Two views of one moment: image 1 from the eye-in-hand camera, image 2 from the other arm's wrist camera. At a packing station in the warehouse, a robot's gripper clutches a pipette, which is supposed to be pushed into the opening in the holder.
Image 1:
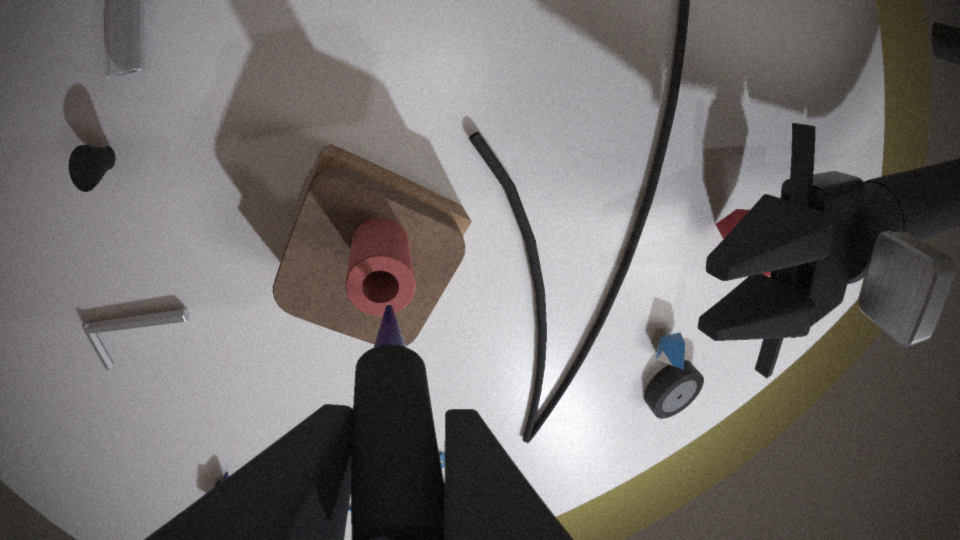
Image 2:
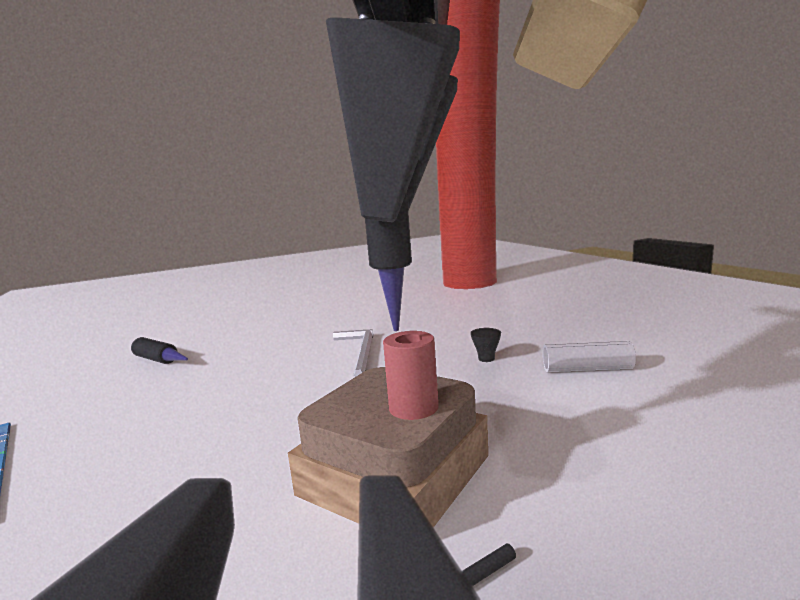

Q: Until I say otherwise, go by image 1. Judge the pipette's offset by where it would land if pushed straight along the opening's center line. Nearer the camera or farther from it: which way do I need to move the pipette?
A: Nearer the camera.
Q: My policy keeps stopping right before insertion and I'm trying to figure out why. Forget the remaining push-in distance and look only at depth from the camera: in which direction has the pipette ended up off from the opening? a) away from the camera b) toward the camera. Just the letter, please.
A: a
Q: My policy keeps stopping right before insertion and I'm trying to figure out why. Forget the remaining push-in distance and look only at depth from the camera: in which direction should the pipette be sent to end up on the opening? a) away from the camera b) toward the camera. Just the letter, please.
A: b
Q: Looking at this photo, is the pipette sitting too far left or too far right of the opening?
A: It's sitting too far right.
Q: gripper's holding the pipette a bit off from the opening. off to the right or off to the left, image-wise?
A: to the right
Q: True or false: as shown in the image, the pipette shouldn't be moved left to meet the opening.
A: False
